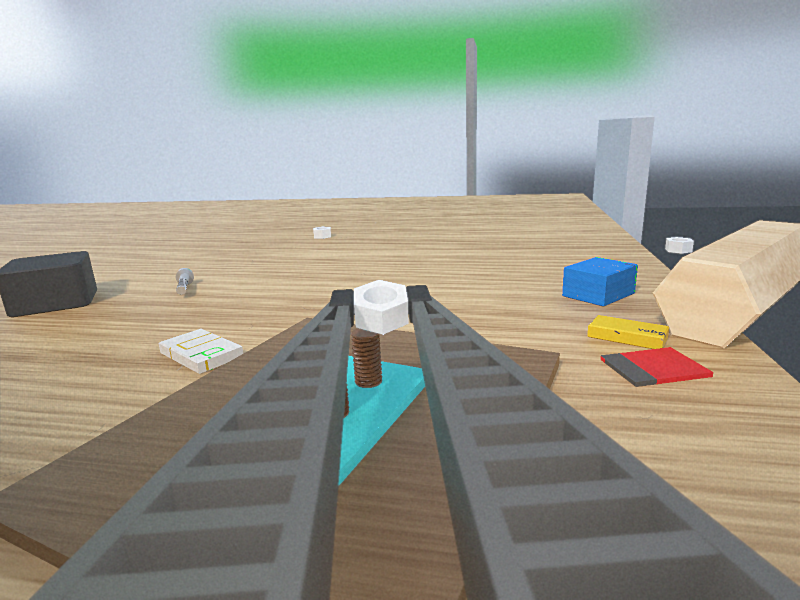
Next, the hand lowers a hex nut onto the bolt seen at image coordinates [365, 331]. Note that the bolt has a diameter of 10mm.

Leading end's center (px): (381, 318)
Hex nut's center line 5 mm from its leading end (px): (380, 304)
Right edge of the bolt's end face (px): (379, 330)
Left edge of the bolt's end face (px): (351, 332)
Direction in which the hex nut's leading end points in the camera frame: [0.02, 0.85, 0.53]
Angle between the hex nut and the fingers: 77 deg
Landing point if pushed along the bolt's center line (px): (383, 344)
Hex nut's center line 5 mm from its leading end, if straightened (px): (380, 302)
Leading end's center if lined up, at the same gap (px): (363, 306)
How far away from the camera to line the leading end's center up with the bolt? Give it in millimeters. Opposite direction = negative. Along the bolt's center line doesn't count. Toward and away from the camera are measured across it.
11.8
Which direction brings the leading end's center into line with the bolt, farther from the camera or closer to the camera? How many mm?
Farther, 11.8 mm
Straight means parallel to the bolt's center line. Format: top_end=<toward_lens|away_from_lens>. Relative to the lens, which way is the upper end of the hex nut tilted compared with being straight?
top_end=toward_lens
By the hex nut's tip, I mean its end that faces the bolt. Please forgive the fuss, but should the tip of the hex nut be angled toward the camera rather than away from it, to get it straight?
Yes
